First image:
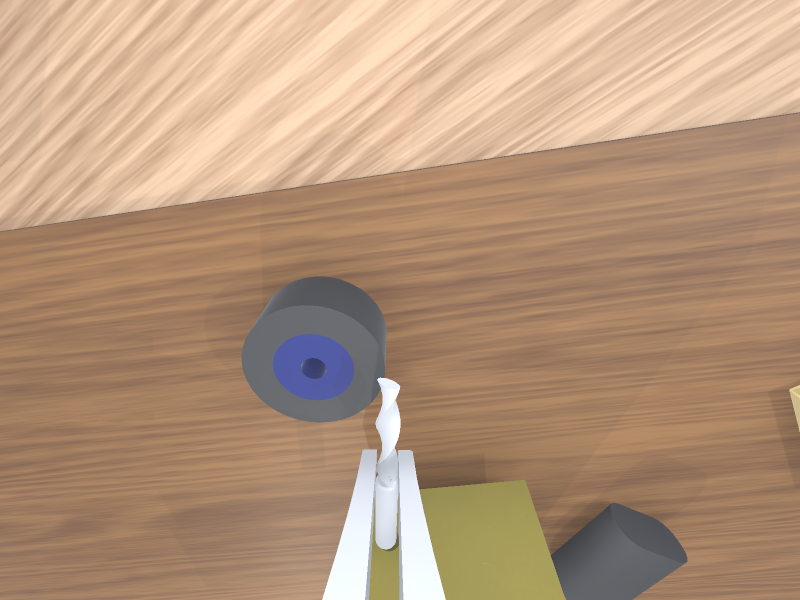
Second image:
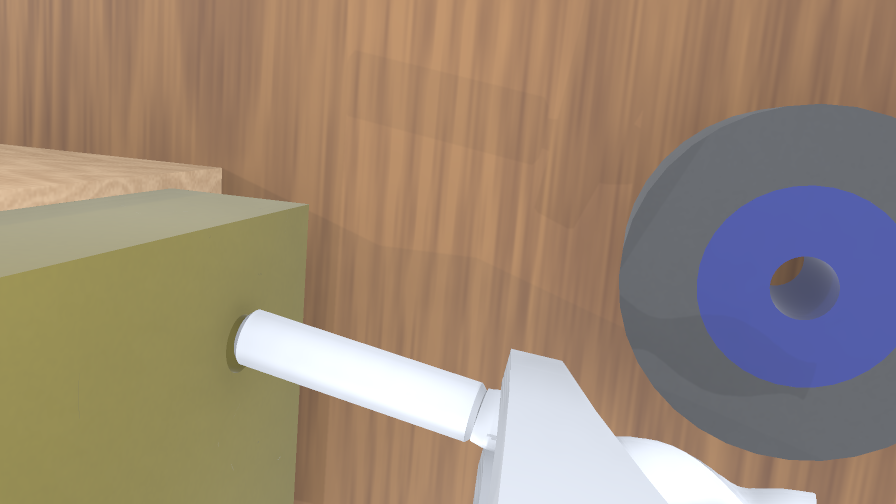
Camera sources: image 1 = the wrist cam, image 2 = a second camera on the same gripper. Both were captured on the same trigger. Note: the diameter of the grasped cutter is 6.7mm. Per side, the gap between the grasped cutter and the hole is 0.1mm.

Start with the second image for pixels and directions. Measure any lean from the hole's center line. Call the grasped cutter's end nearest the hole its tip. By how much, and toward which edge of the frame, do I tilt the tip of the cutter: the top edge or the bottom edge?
9° toward the bottom edge
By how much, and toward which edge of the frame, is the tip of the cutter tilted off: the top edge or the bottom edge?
9° toward the top edge
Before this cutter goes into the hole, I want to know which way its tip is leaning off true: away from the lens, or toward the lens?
Toward the lens
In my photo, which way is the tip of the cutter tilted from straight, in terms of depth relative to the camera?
Toward the camera
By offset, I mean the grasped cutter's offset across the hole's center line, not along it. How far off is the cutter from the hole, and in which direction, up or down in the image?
1.1 mm up
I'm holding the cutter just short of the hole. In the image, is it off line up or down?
up
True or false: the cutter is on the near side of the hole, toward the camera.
True
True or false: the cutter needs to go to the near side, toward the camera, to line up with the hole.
False
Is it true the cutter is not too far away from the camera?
Yes
